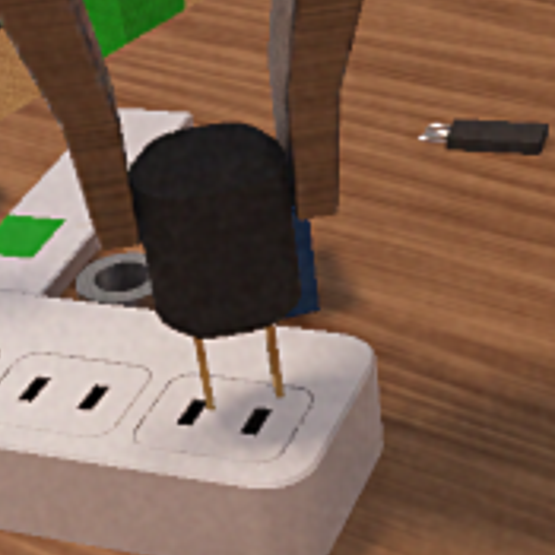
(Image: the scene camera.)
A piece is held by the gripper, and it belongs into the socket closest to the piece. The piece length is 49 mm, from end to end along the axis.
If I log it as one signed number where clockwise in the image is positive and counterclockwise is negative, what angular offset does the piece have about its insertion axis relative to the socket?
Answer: -31°
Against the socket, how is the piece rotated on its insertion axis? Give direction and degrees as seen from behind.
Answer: Anticlockwise 31°
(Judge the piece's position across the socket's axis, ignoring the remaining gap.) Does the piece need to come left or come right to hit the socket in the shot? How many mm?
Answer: Left, 4 mm
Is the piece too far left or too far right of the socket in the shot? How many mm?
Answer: Right, 4 mm
